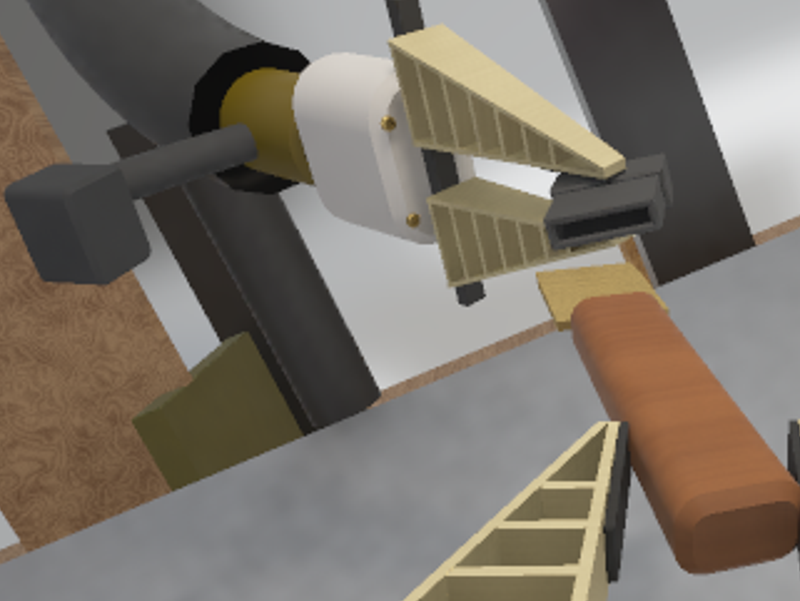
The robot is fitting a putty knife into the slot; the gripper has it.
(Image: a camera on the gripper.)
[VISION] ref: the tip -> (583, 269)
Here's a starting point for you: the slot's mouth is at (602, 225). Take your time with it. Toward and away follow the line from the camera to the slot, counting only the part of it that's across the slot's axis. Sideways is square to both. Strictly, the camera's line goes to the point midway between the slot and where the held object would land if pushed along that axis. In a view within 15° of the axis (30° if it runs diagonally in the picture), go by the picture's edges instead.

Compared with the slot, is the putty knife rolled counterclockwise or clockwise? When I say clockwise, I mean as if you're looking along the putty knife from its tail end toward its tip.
Clockwise
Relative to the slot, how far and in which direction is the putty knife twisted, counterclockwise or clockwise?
It's twisted 12° clockwise.
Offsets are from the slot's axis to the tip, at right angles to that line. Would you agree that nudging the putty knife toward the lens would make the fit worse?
No
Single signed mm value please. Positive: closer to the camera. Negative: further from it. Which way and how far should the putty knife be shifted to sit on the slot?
2
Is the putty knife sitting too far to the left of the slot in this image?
Yes
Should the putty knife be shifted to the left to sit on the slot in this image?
No
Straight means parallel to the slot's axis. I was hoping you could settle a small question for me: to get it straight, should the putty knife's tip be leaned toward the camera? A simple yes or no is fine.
Yes
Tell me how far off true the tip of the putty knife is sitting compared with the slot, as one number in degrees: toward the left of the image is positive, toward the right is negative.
15°
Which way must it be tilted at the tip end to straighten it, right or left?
right
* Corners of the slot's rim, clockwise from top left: (553, 226), (647, 207), (651, 223), (558, 242)
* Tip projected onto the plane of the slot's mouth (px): (596, 228)
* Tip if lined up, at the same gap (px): (589, 265)
